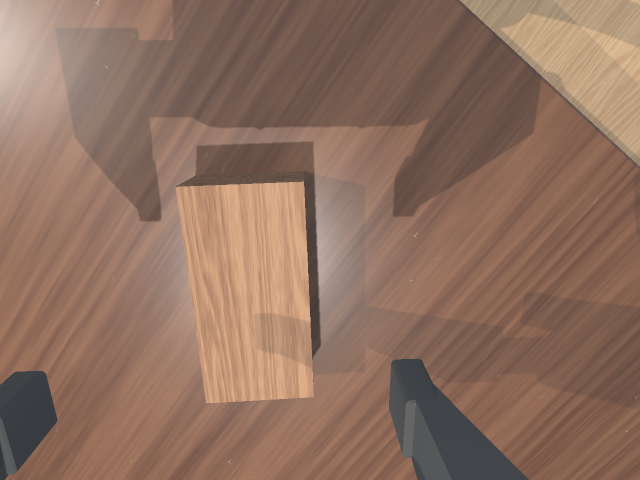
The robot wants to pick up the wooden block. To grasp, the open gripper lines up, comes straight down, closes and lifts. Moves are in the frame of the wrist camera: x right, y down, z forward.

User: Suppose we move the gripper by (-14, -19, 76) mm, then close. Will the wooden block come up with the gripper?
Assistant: Yes.

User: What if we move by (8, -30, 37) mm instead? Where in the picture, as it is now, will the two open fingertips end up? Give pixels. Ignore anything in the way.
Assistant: (137, 282) and (394, 276)

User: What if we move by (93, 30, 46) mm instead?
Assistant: (355, 425) and (592, 416)
